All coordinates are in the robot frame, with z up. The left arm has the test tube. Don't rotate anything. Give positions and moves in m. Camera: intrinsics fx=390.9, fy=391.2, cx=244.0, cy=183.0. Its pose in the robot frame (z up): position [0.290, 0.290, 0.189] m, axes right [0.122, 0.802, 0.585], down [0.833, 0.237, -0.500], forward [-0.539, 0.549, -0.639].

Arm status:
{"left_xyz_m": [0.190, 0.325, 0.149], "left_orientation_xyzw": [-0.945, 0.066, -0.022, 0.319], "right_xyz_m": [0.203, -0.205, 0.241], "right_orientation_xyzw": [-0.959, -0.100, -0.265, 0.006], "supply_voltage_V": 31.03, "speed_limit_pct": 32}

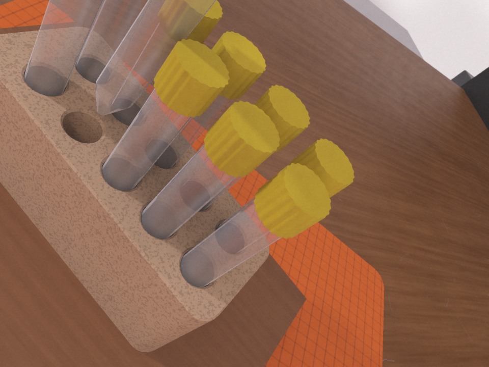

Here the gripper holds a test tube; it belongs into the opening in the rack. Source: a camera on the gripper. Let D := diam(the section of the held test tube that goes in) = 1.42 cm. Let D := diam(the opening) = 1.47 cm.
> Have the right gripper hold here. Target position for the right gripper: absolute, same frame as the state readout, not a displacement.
[0.203, -0.205, 0.241]
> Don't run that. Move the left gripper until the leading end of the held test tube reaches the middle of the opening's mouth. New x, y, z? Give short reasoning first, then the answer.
Now at [0.190, 0.325, 0.149]
Move by [0.001, -0.003, -0.009]
x: 0.190 + 0.001 = 0.191
y: 0.325 - 0.003 = 0.322
z: 0.149 - 0.009 = 0.140
Answer: [0.191, 0.322, 0.140]
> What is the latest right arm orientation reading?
[-0.959, -0.100, -0.265, 0.006]
